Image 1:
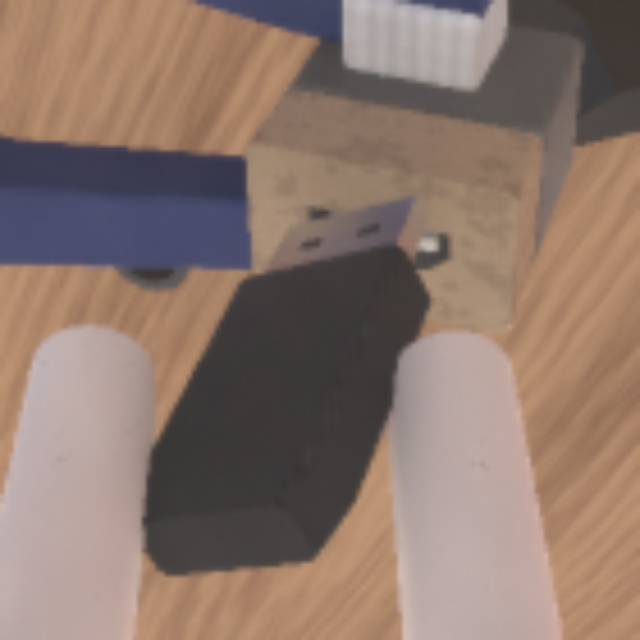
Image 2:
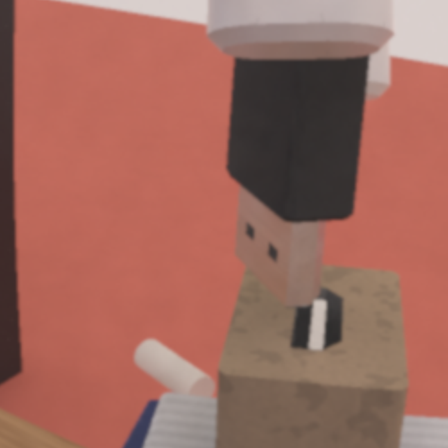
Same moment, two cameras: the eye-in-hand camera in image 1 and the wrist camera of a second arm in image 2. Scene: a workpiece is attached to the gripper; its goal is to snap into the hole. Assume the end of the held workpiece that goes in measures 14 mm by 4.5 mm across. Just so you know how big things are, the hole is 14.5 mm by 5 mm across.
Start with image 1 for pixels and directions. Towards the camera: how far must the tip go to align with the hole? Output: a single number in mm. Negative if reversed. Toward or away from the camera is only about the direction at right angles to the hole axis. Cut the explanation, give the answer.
-4

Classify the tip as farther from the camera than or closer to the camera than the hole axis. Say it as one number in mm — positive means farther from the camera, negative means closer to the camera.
-4
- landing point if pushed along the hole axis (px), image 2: (276, 313)

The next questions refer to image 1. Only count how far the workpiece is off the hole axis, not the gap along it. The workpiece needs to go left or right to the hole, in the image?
Right

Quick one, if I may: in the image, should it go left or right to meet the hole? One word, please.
right

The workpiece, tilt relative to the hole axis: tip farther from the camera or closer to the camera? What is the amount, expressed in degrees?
farther, 1.1°
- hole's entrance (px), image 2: (318, 316)

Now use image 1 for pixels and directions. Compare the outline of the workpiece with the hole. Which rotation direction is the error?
Counterclockwise
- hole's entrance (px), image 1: (378, 240)
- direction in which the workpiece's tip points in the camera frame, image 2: [-0.10, 0.98, 0.19]
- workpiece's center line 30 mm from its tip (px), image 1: (259, 455)
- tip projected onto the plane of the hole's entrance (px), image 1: (375, 204)
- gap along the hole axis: 4 mm

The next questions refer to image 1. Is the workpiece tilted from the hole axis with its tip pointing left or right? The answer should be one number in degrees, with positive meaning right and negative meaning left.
-2.8

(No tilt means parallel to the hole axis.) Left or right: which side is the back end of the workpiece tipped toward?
Right
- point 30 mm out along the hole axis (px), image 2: (346, 29)
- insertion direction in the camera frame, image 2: [-0.10, 0.96, 0.24]
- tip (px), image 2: (279, 279)
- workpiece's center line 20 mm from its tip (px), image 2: (295, 86)
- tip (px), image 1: (362, 228)
